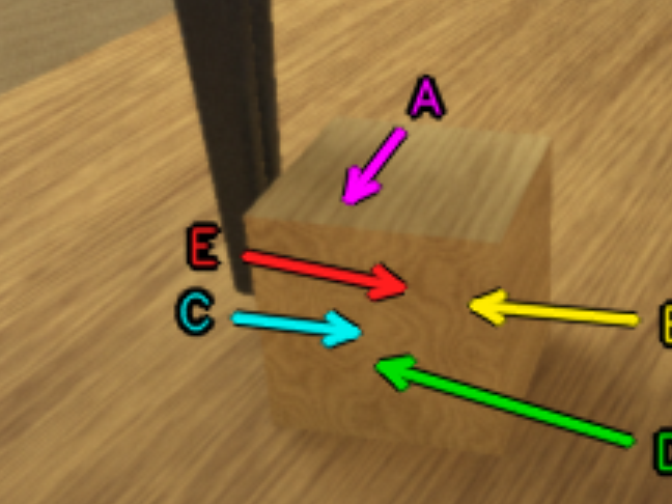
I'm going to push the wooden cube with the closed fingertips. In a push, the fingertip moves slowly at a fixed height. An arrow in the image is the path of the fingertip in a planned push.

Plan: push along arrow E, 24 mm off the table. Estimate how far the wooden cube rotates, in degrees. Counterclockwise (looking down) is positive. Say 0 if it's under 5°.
0
